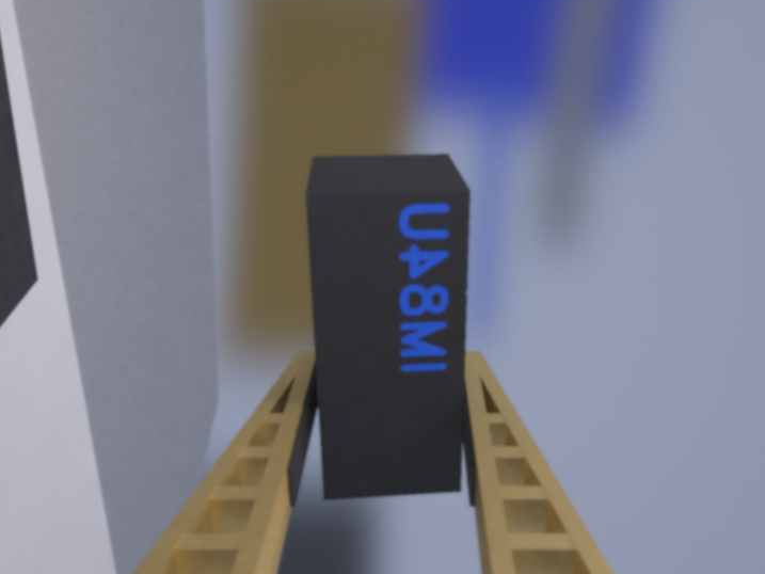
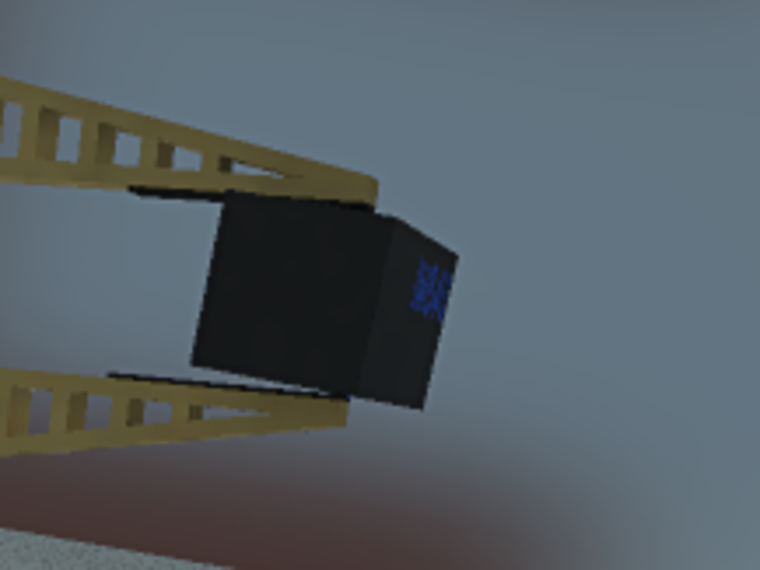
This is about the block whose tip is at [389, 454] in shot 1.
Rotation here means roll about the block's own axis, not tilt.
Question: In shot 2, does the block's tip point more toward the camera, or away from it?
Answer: Toward

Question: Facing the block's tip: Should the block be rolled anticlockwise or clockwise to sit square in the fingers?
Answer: Anticlockwise

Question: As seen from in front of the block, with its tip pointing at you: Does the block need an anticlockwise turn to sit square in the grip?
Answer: Yes

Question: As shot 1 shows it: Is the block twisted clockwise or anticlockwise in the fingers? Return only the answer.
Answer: Anticlockwise

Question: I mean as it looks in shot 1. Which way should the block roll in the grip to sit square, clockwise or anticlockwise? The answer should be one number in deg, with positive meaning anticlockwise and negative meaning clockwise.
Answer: -5
